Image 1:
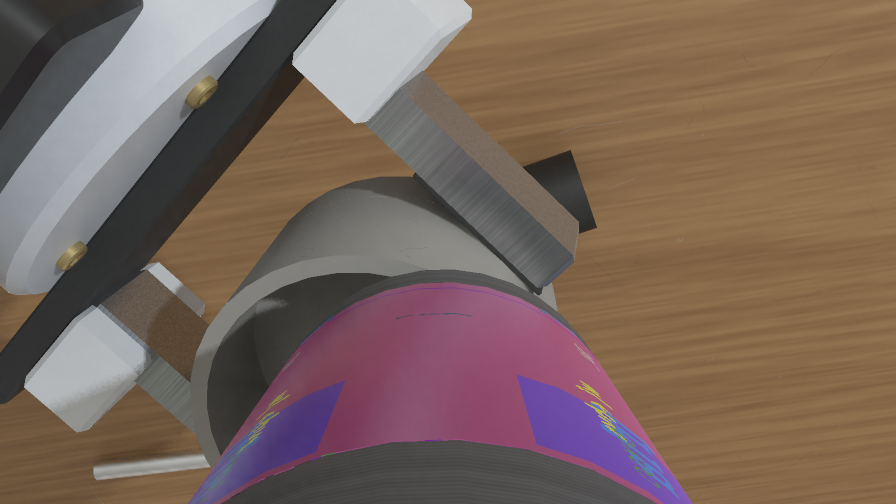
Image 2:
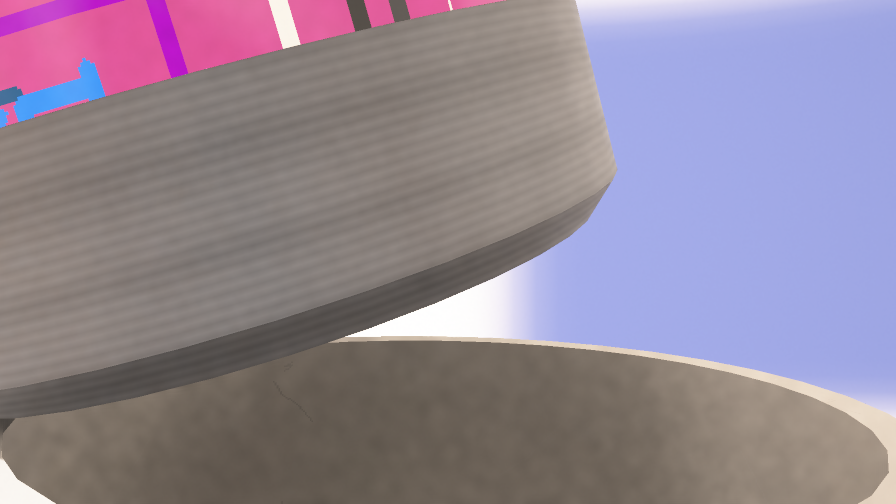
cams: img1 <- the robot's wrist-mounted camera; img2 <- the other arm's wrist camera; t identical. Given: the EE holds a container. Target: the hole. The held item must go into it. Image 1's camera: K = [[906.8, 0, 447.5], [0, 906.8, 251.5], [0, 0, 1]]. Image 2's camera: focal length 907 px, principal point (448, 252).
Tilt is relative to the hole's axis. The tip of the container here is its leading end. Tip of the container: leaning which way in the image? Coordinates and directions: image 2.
Right
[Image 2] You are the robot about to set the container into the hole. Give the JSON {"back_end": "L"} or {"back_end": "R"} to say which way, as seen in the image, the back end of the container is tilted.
{"back_end": "L"}
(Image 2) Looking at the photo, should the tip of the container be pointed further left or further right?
It should be pointed further left.
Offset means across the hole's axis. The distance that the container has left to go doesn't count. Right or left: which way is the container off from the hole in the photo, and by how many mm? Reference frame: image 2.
Left, 9.8 mm
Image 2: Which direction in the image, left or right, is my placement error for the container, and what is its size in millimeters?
Left, 9.8 mm
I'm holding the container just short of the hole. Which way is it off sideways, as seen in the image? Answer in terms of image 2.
Left.
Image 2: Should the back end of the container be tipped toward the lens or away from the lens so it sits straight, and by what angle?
Away from the lens, 4°
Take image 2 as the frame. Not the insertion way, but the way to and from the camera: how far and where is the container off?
6.8 mm too far from the camera
